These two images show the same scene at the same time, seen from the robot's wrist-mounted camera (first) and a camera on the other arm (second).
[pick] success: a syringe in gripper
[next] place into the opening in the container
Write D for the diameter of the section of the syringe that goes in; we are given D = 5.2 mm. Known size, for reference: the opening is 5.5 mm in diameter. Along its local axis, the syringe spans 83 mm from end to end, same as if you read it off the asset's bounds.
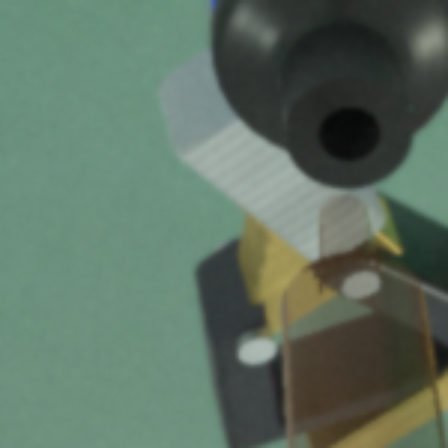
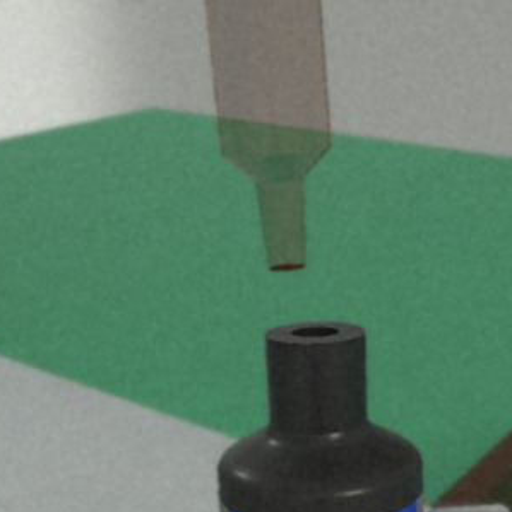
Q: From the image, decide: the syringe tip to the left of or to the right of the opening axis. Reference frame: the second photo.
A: left

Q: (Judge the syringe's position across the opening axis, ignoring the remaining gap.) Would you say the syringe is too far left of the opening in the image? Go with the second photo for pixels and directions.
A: Yes

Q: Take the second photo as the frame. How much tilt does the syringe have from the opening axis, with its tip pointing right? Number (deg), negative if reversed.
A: 3

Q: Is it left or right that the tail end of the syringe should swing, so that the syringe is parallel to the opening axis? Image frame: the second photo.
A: right

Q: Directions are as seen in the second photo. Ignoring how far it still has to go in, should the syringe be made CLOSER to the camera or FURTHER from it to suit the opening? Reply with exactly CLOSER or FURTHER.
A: FURTHER

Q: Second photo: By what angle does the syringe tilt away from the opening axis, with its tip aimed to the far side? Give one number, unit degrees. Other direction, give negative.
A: 3

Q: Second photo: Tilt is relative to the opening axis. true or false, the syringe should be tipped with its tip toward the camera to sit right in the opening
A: true

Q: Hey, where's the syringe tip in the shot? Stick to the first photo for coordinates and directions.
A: (343, 213)

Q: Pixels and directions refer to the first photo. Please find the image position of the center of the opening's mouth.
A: (349, 134)

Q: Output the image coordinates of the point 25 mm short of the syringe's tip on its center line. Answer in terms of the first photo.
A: (364, 418)

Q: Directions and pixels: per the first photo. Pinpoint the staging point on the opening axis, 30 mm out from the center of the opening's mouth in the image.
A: (377, 342)

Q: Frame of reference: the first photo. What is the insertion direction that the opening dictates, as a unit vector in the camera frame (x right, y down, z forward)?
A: [-0.12, -0.59, 0.80]

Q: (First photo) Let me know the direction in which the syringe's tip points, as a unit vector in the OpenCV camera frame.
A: [-0.11, -0.64, 0.76]

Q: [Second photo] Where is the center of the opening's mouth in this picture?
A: (315, 332)

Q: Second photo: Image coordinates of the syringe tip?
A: (287, 267)

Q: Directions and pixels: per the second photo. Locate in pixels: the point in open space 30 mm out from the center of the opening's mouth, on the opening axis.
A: (304, 47)

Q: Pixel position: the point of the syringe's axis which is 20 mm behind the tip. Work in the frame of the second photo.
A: (269, 71)

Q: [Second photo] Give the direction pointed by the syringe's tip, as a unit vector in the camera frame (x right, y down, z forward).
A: [0.07, 0.94, 0.35]

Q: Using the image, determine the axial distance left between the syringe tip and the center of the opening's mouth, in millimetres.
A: 7.7 mm

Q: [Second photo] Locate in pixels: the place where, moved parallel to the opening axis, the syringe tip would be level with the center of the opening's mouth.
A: (290, 337)

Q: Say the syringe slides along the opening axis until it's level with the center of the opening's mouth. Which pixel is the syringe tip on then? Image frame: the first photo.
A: (337, 166)
